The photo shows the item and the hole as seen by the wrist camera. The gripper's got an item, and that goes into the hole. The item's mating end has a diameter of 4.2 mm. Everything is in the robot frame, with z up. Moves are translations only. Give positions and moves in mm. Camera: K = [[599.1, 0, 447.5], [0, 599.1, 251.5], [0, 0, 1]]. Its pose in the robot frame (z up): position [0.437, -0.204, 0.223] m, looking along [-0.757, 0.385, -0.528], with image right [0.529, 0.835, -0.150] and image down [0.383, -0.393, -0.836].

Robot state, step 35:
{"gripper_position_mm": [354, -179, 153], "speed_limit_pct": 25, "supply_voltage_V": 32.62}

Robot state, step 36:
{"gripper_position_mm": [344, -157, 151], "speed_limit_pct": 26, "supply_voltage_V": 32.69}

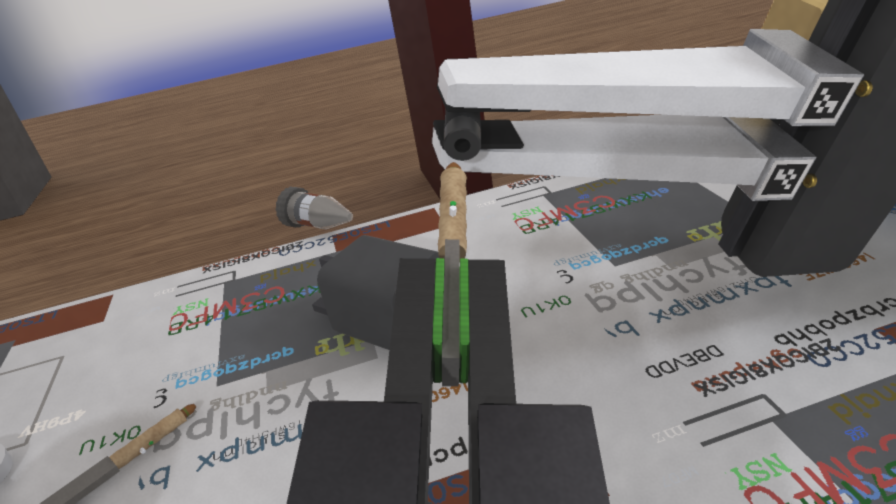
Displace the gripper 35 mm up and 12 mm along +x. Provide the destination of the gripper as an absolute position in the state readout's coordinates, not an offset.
[356, -157, 186]
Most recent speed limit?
26%
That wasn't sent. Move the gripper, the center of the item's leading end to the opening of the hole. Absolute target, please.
[337, -149, 152]
